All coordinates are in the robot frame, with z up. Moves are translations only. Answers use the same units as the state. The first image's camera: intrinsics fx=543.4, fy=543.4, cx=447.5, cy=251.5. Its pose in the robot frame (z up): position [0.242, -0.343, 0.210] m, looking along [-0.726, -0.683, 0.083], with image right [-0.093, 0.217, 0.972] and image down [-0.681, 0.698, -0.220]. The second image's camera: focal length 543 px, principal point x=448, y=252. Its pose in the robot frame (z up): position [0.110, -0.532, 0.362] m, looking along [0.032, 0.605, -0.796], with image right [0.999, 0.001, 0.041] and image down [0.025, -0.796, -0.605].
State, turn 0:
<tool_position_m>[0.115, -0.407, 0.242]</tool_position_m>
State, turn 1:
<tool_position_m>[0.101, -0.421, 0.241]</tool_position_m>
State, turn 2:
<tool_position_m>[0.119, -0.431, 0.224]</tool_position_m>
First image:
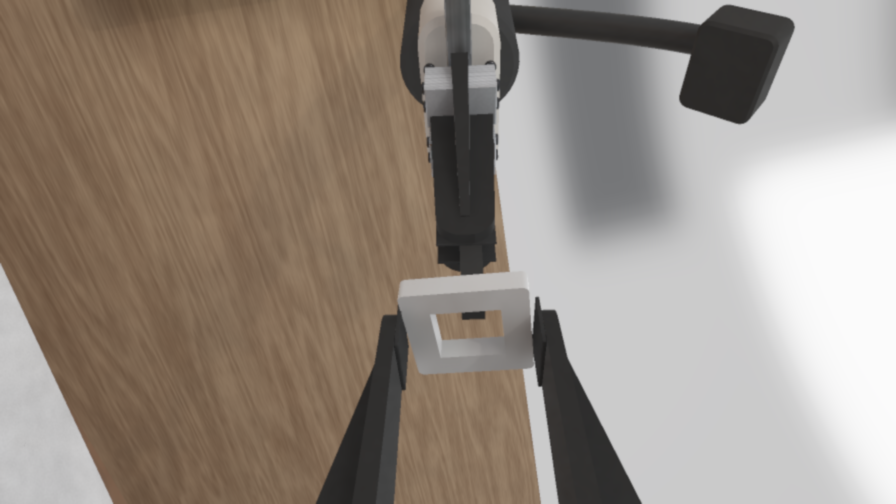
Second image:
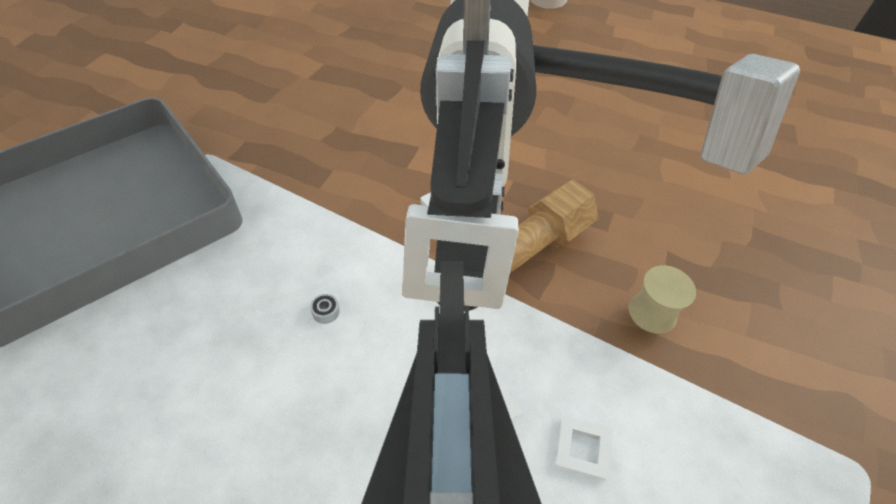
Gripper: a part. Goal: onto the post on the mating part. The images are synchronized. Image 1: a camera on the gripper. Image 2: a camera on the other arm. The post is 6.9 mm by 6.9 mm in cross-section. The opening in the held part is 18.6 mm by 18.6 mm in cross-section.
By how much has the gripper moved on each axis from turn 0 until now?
[0.004, -0.024, -0.018]
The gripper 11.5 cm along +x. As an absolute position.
[0.234, -0.431, 0.224]
